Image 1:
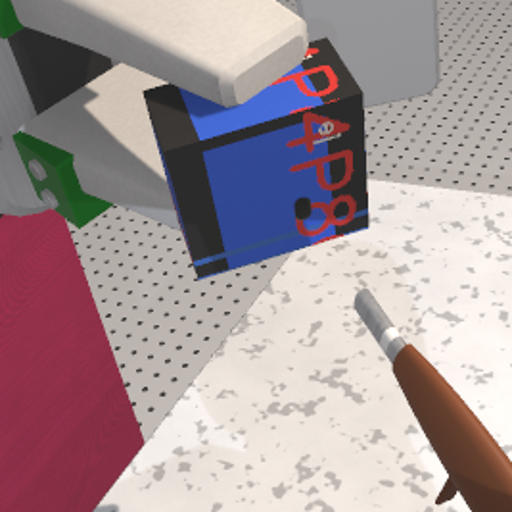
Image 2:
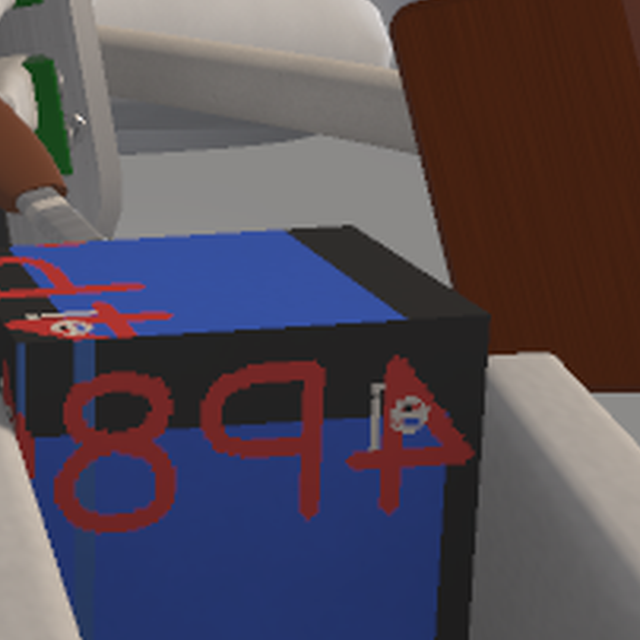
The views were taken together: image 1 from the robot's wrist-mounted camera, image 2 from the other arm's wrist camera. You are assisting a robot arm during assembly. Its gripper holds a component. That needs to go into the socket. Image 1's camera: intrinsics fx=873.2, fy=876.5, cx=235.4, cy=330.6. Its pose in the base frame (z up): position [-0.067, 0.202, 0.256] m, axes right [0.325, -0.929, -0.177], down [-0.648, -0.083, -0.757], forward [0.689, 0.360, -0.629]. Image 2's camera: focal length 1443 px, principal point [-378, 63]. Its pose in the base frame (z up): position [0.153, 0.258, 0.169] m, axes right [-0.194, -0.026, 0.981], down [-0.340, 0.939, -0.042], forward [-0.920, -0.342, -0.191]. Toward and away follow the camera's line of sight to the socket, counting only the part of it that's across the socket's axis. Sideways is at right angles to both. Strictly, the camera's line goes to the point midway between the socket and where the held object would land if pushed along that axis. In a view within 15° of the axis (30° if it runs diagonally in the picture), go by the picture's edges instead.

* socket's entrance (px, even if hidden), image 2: [80, 390]
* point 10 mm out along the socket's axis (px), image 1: [323, 249]
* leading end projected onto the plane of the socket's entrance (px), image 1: [292, 161]
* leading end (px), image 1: [360, 297]
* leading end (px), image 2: [86, 249]
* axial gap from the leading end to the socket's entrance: 29.7 mm
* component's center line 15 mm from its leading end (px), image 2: [14, 177]
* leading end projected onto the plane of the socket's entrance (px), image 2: [221, 392]
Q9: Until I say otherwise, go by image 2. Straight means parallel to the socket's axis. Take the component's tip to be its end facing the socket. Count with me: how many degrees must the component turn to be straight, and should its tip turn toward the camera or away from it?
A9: 14 degrees, toward the camera.
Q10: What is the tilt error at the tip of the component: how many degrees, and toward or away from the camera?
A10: 14° away from the camera
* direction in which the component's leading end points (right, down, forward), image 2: [0.19, 0.36, -0.91]
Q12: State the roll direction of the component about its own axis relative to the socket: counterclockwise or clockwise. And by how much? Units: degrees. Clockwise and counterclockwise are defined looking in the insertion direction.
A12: clockwise, 8°
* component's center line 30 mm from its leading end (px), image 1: [495, 494]
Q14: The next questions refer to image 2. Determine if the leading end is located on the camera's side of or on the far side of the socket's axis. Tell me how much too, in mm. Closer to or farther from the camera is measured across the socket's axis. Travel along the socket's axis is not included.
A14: far side, 6.6 mm
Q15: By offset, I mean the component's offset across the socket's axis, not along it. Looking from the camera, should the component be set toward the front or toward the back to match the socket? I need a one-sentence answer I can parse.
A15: It should be set toward the front.
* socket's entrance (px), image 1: [302, 208]
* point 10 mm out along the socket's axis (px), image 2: [39, 334]
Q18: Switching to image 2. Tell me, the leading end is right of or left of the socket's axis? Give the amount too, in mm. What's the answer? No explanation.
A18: right, 7.5 mm
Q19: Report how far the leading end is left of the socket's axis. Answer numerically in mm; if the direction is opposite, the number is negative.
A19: -7.5
